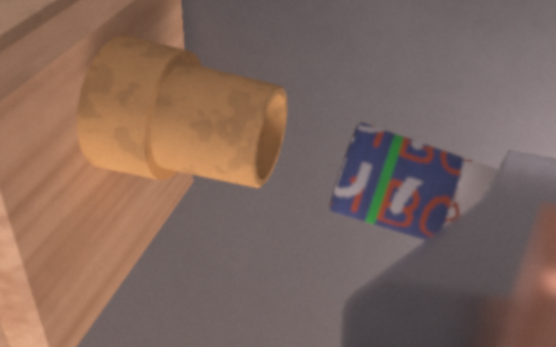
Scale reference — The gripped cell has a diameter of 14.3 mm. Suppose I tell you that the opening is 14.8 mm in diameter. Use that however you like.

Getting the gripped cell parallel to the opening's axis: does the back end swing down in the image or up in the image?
Up
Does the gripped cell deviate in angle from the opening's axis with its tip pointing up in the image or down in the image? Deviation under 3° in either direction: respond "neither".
Up
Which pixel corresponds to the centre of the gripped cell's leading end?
(343, 165)
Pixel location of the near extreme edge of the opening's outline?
(260, 134)
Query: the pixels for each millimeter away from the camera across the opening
1.5
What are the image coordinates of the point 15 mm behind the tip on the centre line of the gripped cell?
(439, 196)
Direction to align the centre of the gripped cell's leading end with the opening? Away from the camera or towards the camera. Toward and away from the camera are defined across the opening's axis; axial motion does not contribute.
Away
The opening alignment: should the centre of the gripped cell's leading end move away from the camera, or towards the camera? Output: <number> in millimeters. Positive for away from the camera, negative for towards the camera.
14.1
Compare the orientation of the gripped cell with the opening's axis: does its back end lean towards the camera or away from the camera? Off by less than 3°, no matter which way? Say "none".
Away
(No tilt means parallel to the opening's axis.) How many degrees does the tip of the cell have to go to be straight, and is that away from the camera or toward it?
4°, away from the camera
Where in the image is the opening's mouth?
(271, 137)
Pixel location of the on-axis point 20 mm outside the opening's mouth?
(390, 163)
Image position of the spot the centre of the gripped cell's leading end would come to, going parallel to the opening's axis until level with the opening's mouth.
(244, 143)
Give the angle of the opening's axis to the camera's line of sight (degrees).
76°
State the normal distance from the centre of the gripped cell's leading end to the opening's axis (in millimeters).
14.3 mm
